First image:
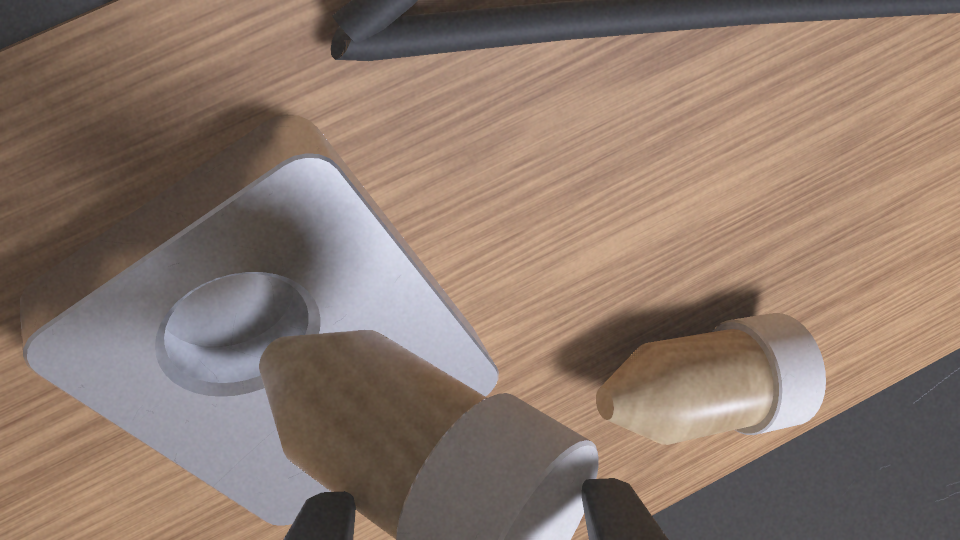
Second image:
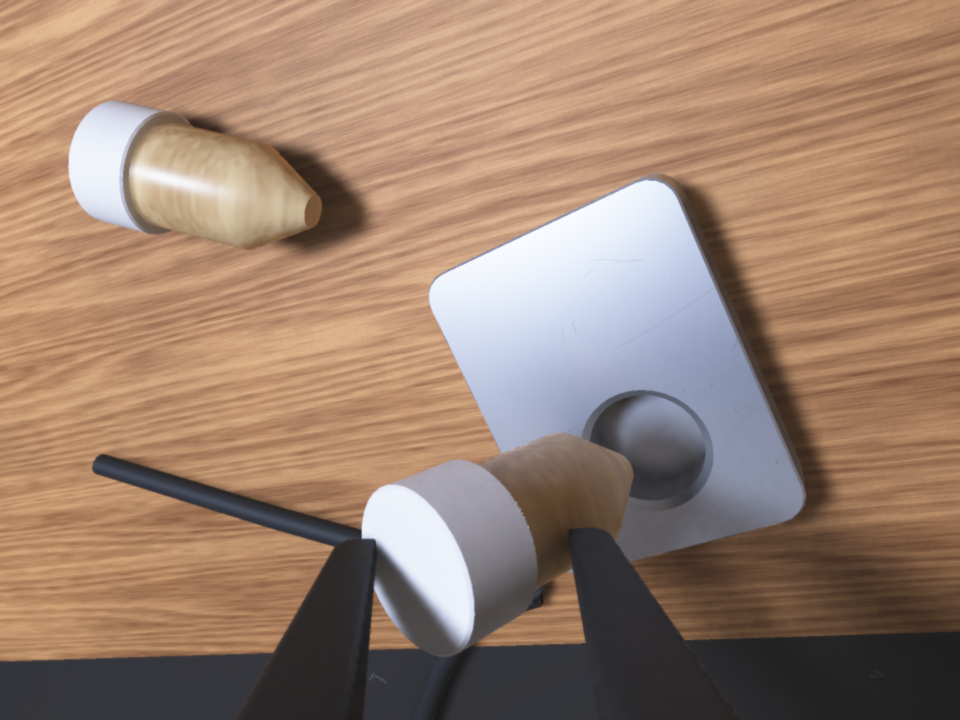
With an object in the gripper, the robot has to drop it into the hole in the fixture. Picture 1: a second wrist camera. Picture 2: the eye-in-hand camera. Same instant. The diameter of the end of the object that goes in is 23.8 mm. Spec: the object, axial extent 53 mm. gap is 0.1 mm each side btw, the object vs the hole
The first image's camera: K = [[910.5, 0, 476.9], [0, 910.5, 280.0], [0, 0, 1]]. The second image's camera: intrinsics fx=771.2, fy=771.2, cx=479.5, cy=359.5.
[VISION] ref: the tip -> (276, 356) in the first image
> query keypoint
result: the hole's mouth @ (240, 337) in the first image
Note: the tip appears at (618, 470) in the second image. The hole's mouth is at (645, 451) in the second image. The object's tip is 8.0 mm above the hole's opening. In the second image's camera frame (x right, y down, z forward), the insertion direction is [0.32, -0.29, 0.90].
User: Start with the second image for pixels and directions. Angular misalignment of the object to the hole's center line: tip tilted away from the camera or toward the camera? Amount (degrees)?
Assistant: Toward, 8 deg

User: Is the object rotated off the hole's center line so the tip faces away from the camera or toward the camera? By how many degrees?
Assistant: Toward, 8 deg

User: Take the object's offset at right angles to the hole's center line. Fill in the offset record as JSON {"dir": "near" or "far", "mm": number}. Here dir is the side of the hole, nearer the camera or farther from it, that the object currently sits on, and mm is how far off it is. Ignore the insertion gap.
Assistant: {"dir": "far", "mm": 2.2}

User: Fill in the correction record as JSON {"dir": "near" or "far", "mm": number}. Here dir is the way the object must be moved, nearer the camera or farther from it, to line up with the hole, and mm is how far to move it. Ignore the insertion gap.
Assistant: {"dir": "near", "mm": 2.2}

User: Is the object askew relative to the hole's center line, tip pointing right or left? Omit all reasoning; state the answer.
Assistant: Right
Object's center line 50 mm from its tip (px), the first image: (525, 523)
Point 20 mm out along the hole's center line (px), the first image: (268, 422)
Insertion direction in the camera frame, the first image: [-0.39, -0.61, 0.69]
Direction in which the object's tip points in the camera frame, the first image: [-0.78, -0.41, 0.46]
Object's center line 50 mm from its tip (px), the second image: (425, 564)
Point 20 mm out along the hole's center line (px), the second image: (631, 494)
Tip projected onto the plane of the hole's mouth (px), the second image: (624, 454)
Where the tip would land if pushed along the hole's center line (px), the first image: (265, 325)
